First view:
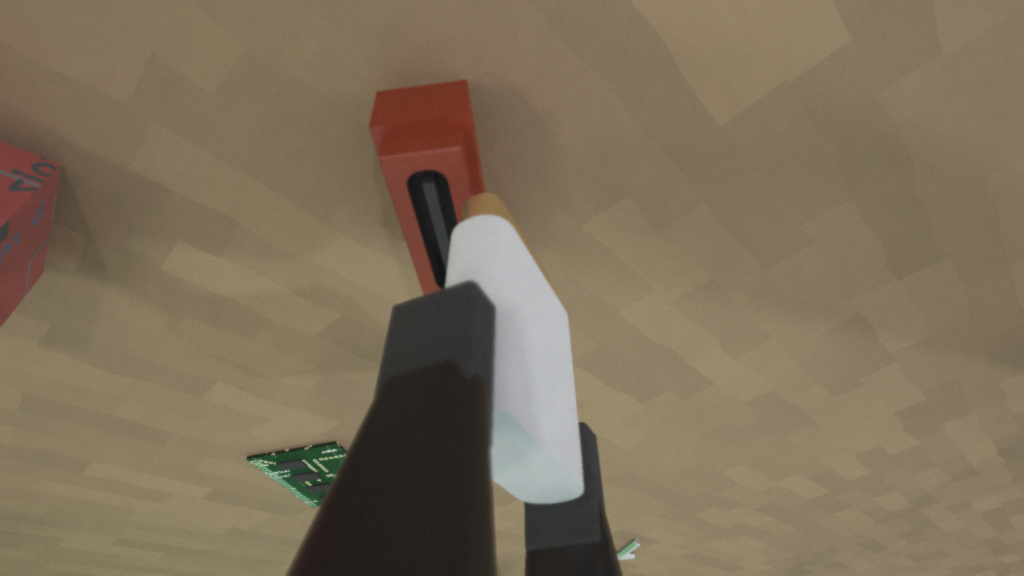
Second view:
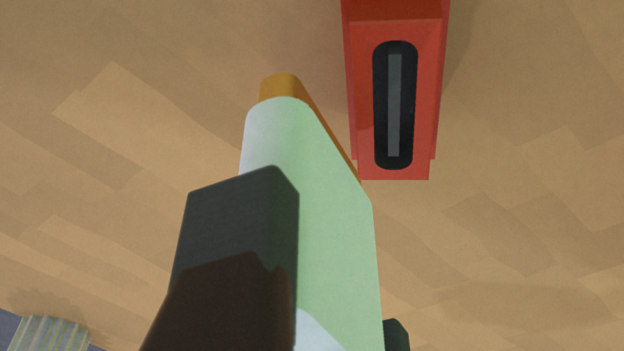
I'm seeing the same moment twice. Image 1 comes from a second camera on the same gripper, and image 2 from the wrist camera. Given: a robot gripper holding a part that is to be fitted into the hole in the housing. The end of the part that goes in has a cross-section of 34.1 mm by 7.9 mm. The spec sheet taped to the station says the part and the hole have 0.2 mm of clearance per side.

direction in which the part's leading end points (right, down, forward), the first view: [0.00, -0.74, 0.67]

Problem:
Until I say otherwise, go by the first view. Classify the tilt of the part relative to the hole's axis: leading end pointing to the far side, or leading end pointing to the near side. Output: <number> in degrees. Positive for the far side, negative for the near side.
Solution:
-1

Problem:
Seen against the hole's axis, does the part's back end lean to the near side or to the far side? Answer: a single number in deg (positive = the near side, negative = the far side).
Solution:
-1
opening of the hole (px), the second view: (394, 112)
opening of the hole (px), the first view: (441, 237)

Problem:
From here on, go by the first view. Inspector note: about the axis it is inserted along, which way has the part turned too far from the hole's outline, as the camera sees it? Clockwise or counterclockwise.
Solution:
counterclockwise
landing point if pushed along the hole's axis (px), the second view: (317, 111)
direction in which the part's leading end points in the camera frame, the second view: [0.00, -0.74, 0.67]

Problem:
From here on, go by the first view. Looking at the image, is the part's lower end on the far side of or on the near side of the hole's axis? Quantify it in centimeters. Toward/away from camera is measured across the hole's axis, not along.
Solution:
near side, 0.10 cm

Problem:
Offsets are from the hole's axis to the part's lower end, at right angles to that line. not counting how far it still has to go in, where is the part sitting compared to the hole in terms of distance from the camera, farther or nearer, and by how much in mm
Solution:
nearer, 1.0 mm
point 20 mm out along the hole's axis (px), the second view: (395, 189)
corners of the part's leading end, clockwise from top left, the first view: (457, 202), (494, 187), (561, 297), (530, 306)

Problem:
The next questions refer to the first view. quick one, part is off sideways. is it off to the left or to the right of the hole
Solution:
to the right

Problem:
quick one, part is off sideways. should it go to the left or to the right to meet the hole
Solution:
to the left
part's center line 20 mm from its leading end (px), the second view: (314, 220)
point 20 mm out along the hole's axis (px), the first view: (440, 305)
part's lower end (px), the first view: (514, 254)
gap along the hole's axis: 0.78 cm
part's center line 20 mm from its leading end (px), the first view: (514, 330)
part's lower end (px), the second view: (314, 138)

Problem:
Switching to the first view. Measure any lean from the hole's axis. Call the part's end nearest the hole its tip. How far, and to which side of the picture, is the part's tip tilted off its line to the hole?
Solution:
5° to the right

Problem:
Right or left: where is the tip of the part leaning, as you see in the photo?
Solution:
right
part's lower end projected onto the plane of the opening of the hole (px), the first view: (511, 230)

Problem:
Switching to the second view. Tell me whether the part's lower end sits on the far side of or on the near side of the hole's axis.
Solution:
far side

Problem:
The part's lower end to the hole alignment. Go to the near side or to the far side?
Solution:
near side

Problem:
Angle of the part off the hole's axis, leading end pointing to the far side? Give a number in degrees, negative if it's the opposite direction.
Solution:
+1
